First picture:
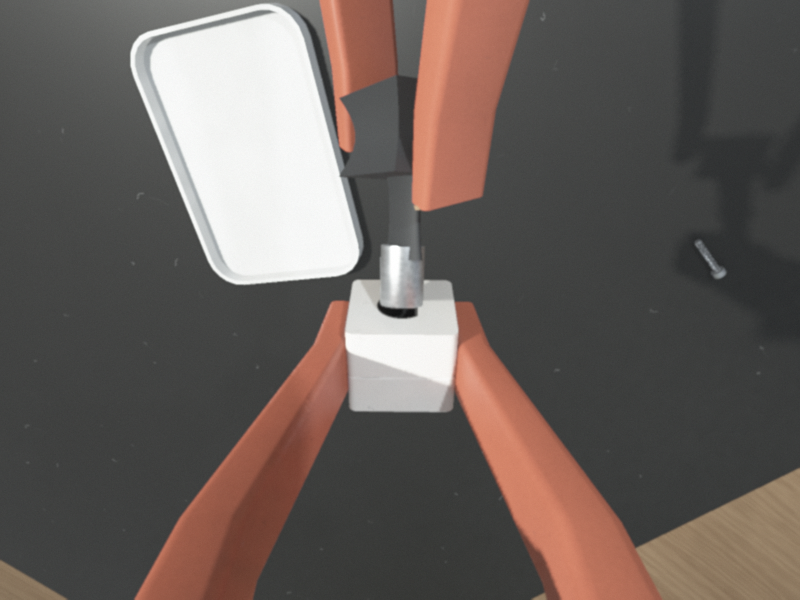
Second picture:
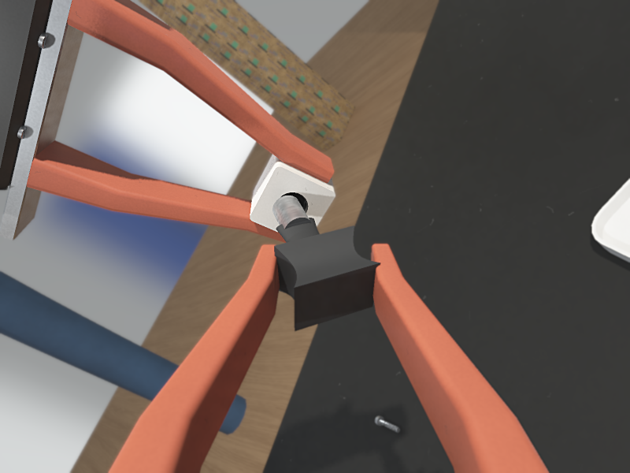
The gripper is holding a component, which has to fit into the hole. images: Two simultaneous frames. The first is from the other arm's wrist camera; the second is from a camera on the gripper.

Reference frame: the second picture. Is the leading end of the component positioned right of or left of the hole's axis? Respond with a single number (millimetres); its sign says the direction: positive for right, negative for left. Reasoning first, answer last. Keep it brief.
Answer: Tip at x=285, y=206, hole at x=292, y=206
Gap along the axis ≈ 2.1 mm
Pushed straight in, it lands at x=285, y=203
Its miss has a component of 6.9 px left
Scale that way ≈ 2.5 px/mm
Offset = 6.9 / 2.5 = 2.8 mm
Answer: -2.8
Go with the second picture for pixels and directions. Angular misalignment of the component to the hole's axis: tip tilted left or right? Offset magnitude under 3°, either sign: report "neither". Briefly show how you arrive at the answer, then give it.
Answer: Tip at x=285, y=206
30 mm back along its center line: x=313, y=256
If it were straight, that would be at x=285, y=247
The difference has a component of 28.0 px right
At about 2.9 px/mm, that's 28.0 / 2.9 = 9.7 mm
Its tail end leans asin(9.7 / 30) = 19° that way, so its tip points left
Answer: left
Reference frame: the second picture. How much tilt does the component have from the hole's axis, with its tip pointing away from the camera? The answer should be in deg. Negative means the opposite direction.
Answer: -12
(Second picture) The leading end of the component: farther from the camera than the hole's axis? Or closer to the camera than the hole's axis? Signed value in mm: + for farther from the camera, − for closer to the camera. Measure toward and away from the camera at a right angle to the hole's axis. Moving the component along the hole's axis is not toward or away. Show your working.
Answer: The second picture: tip at x=285, y=206, hole at x=292, y=206
The first picture: tip at x=402, y=304, hole at x=401, y=305
Let g be the gap along the axis, d the offset away from the second picture's camera, and s the offset to the right in the second picture
s ≈ -2.8 mm
In the second picture it looks -0.2 mm out along the axis: 0.46 g + 0.89 d + 0.01 s = -0.2
In the first picture it looks 0.2 mm out along the axis: 0.85 g + 0.25 d + 0.46 s = 0.2
Solving: g = 2.1 mm, d = -1.3 mm
Answer: -1.3
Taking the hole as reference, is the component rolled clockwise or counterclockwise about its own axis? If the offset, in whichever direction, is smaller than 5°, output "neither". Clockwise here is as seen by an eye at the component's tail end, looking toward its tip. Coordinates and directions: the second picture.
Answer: counterclockwise
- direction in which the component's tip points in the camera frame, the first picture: [-0.02, 0.99, 0.15]
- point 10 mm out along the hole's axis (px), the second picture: x=292, y=218
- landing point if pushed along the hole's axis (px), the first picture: x=402, y=311
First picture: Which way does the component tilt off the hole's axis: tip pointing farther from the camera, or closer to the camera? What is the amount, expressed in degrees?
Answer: 22° closer
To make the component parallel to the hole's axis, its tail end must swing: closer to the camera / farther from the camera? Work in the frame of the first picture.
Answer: closer
